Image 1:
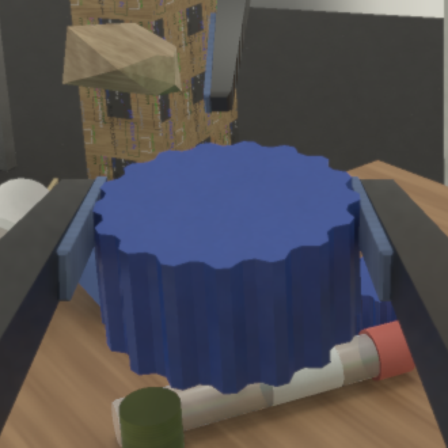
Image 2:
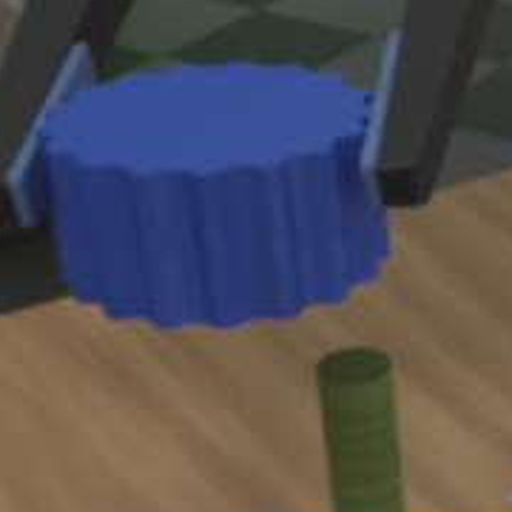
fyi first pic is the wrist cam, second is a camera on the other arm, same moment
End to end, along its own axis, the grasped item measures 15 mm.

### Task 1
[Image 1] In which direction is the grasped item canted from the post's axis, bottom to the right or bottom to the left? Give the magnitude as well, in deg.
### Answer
0 degrees
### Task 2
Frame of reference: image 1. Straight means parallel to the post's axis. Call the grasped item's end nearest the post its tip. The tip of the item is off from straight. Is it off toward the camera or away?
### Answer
away
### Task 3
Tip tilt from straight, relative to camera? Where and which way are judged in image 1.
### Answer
4° away from the camera.
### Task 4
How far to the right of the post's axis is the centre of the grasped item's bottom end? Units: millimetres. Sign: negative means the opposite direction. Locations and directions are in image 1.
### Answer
11.2
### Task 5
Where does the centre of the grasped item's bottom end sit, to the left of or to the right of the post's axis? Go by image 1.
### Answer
Right
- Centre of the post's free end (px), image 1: [149, 405]
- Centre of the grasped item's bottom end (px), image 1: [231, 307]
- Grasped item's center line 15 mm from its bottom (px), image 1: [225, 199]
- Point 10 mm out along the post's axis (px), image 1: [143, 335]
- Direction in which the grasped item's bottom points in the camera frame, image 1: [0.05, 0.95, 0.30]
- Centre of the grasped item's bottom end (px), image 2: [230, 260]
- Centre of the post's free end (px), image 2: [353, 366]
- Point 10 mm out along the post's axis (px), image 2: [345, 283]
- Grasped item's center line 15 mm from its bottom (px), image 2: [210, 119]
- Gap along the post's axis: 12.9 mm
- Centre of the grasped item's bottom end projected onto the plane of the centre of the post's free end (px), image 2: [246, 369]
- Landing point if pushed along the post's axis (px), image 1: [237, 398]
